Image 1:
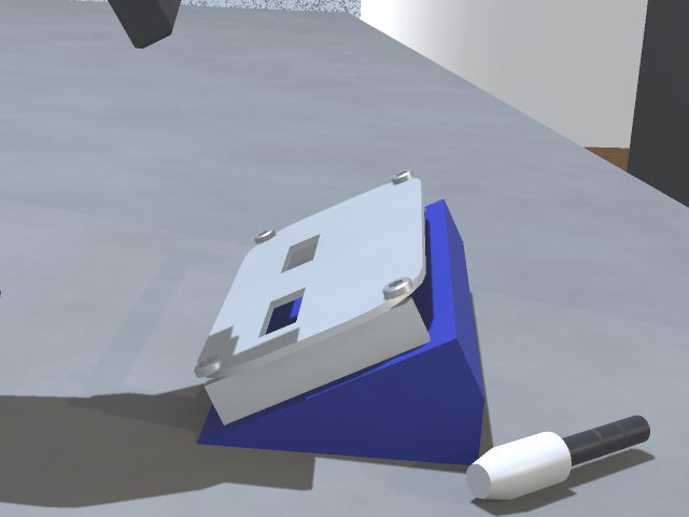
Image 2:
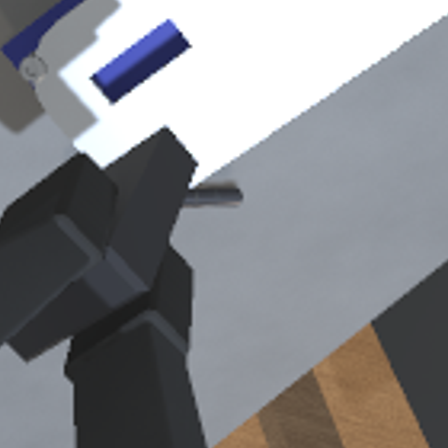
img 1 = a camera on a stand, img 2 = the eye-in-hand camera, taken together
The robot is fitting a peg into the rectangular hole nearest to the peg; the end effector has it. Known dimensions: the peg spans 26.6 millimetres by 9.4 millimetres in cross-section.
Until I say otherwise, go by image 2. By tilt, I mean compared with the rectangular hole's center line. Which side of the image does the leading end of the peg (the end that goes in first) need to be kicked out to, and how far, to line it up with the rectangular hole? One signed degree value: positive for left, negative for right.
7°

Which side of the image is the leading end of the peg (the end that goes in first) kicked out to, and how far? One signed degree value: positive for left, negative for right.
-7°

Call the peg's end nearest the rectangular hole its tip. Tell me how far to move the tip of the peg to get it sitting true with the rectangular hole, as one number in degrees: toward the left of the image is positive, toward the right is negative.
7°

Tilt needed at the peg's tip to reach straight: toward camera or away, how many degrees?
Away, 7°

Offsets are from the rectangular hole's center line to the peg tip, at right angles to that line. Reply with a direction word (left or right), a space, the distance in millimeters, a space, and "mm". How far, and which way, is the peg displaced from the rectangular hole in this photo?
right 4 mm

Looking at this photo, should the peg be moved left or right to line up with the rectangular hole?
It should be moved left.
